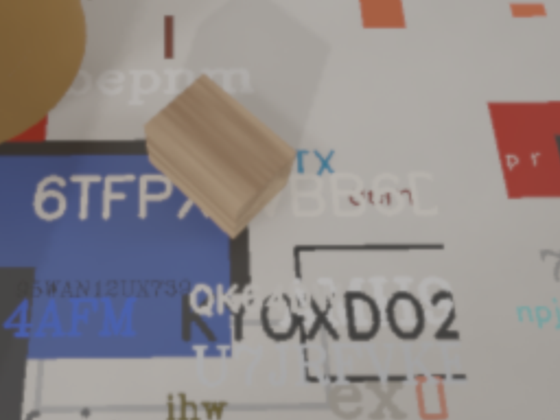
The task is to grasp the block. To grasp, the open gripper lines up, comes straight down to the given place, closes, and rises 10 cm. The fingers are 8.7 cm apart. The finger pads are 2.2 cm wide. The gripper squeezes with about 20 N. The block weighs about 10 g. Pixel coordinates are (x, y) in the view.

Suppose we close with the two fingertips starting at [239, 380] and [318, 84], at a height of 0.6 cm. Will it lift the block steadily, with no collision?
No.
